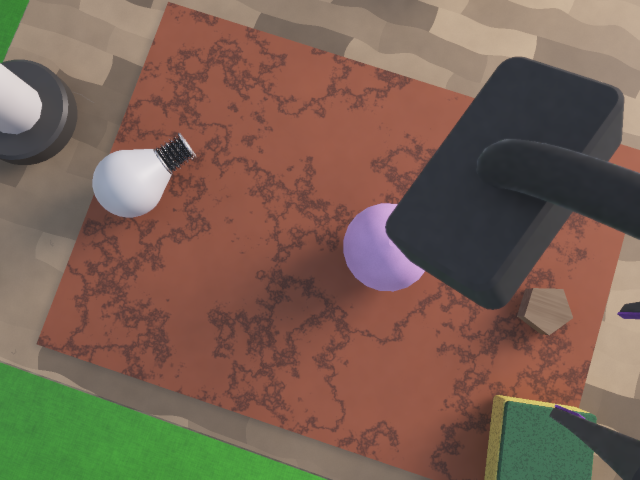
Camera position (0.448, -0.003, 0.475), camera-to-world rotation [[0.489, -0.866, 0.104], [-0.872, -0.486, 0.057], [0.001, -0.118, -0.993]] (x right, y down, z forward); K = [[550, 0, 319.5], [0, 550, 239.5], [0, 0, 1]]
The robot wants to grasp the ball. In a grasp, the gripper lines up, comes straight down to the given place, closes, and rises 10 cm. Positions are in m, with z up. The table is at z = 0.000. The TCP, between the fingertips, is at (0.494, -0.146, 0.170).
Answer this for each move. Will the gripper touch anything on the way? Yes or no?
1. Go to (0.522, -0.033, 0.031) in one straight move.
Yes
